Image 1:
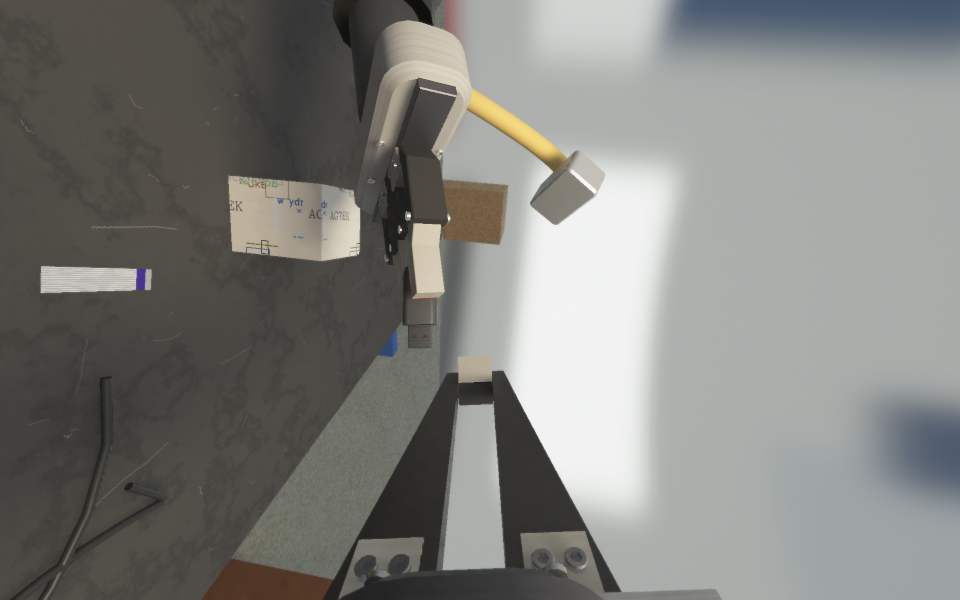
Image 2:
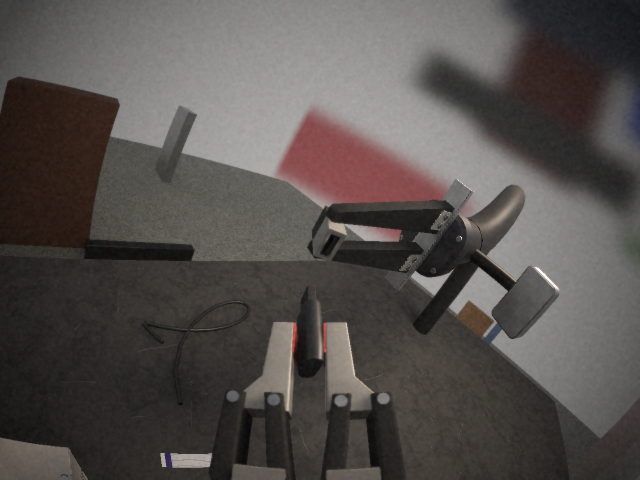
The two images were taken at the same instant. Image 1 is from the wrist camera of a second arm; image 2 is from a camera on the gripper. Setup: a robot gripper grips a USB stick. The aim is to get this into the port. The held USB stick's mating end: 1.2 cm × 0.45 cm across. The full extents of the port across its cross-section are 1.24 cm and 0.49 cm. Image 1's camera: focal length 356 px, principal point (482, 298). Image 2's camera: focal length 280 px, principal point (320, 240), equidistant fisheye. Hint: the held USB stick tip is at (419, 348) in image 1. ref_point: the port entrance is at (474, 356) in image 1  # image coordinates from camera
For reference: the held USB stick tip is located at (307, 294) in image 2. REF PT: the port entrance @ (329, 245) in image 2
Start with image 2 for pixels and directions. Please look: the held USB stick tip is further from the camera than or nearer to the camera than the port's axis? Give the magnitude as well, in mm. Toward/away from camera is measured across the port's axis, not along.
26 mm further
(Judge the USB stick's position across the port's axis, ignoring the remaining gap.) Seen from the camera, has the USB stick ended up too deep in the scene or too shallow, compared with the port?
Too deep
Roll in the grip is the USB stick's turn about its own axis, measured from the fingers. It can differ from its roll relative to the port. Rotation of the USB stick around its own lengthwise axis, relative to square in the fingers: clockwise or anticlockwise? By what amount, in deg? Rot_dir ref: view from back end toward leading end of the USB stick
20° clockwise
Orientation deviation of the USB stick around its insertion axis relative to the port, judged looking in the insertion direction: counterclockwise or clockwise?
counterclockwise
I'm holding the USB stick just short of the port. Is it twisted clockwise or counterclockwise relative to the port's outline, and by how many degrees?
Counterclockwise, 6 degrees.
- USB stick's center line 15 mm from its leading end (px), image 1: (420, 319)
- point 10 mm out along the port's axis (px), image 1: (474, 337)
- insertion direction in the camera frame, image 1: [0.04, 0.97, -0.23]
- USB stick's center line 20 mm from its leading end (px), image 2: (308, 324)
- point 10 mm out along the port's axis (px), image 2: (331, 258)
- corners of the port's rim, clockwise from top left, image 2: (331, 233), (340, 237), (328, 256), (319, 253)
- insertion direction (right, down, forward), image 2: [-0.06, -0.55, 0.84]
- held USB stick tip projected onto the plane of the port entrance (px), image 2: (307, 287)
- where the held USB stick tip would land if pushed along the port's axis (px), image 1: (419, 358)
